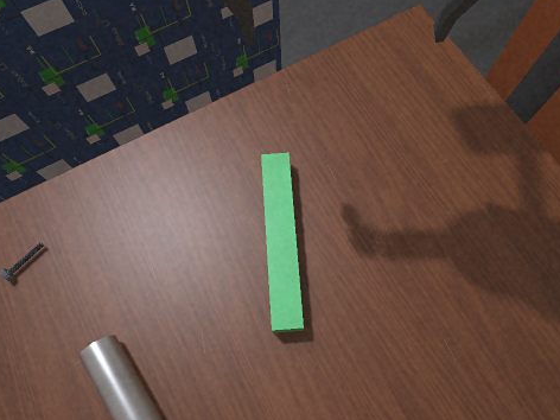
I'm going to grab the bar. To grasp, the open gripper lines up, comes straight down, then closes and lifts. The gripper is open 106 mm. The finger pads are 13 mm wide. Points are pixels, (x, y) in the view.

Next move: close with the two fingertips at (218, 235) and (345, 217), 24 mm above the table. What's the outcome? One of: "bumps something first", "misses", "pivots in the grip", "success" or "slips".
misses
